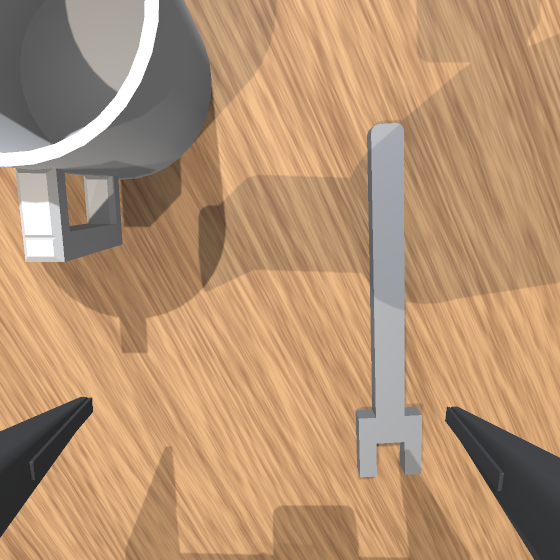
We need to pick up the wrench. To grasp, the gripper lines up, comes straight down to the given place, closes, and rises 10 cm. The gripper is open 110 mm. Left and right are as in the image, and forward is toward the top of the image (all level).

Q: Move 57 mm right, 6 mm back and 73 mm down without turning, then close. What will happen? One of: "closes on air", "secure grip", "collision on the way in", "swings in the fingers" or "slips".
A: secure grip

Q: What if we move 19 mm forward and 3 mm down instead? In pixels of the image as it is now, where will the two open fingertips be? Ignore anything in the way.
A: (91, 343) and (446, 353)

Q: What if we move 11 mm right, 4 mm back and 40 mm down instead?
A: (163, 366) and (432, 373)

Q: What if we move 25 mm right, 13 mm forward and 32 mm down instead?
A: (192, 330) and (480, 338)

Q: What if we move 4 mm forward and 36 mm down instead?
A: (131, 351) and (410, 358)
